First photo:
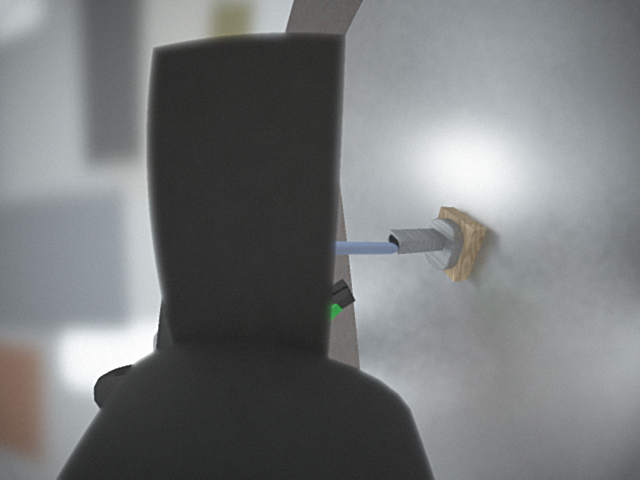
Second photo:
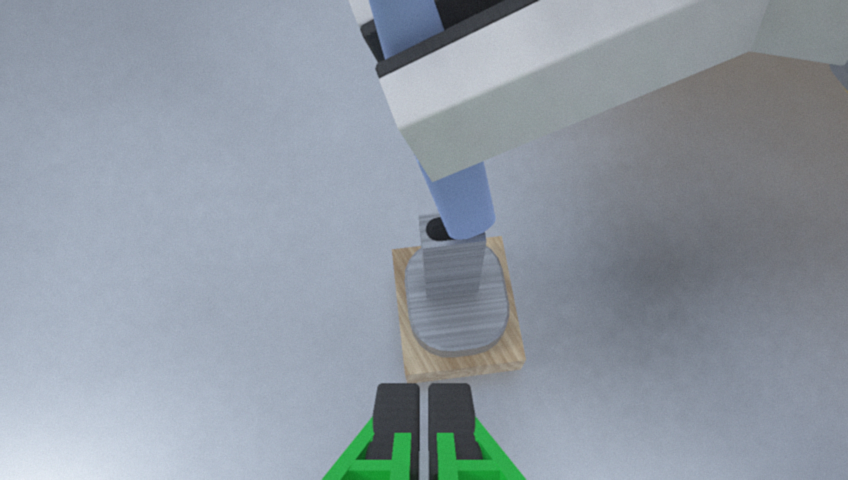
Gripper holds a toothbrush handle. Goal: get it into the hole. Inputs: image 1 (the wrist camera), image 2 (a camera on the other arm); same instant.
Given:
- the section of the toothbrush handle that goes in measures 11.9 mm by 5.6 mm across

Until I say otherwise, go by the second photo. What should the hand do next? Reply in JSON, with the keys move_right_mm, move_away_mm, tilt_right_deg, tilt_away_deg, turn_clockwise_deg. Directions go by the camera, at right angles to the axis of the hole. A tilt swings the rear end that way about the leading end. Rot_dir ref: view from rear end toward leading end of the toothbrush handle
{"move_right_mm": -5.1, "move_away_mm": 0.6, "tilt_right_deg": 9, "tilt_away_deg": 4, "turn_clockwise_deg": 12}
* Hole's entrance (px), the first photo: [393, 241]
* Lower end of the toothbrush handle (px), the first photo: [395, 247]
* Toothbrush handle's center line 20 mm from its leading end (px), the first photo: [365, 247]
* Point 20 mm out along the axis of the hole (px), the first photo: [365, 243]
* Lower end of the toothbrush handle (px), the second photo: [473, 229]
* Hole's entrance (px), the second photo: [452, 227]
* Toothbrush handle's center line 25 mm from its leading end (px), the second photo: [458, 183]
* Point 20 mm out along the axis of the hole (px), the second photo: [453, 186]
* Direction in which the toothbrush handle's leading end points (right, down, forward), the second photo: [0.20, 0.36, 0.91]
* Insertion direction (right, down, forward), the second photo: [0.03, 0.42, 0.91]
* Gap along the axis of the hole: 0.8 mm
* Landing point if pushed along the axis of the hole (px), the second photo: [472, 231]
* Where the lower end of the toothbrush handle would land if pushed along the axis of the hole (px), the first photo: [396, 247]
